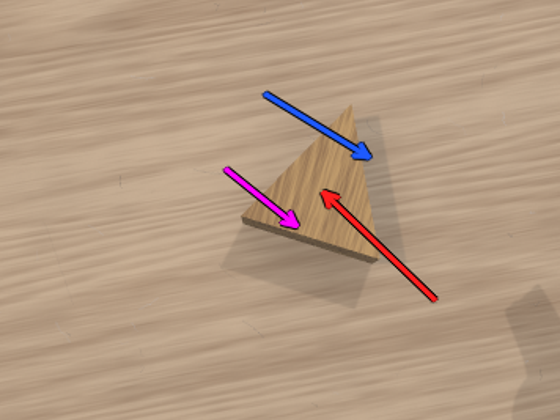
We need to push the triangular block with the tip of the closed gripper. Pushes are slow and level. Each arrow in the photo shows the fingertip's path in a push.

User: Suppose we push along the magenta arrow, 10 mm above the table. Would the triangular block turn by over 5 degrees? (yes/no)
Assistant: yes
